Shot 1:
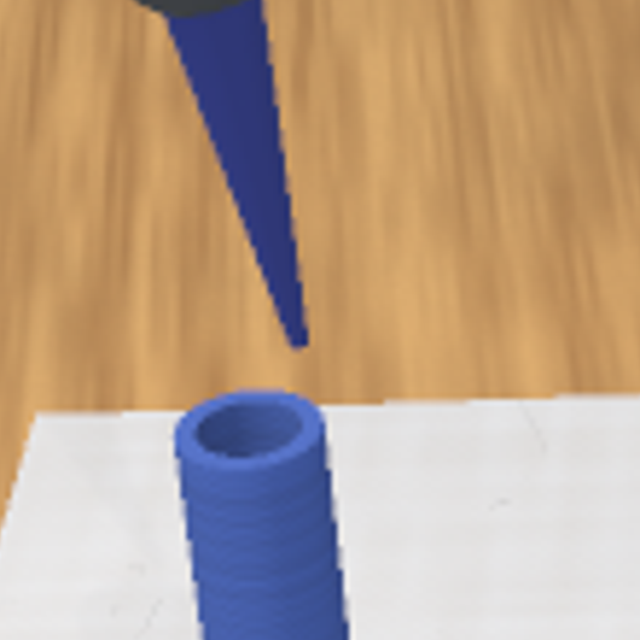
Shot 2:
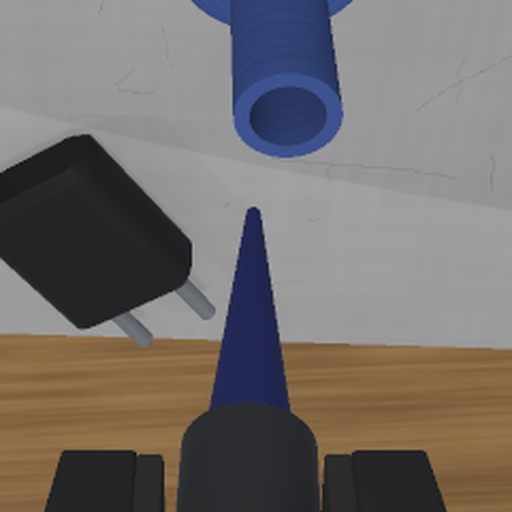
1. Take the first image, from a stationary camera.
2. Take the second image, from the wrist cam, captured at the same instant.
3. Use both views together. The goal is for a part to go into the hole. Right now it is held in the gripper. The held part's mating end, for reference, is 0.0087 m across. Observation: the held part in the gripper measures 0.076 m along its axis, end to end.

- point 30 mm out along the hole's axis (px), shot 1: (209, 121)

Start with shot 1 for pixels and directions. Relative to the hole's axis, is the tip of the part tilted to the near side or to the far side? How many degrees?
far side, 2°
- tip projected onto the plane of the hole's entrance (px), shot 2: (250, 152)
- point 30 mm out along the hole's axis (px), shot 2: (303, 303)
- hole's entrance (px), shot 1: (248, 428)
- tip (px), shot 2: (253, 212)
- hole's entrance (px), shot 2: (288, 116)

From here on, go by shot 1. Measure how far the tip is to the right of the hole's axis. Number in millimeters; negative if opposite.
5

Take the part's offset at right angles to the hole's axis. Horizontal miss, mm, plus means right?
5 mm

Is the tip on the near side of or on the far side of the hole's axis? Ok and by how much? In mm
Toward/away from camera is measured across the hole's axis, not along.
near side, 5 mm

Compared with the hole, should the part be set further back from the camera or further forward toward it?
Further back
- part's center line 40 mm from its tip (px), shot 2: (248, 487)
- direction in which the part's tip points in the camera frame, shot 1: [0.19, 0.77, 0.62]
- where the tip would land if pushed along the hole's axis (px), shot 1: (311, 451)
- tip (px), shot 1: (299, 344)

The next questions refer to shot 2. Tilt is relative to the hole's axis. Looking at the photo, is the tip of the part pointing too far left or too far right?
It's pointing too far right.

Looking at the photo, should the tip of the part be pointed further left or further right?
It should be pointed further left.
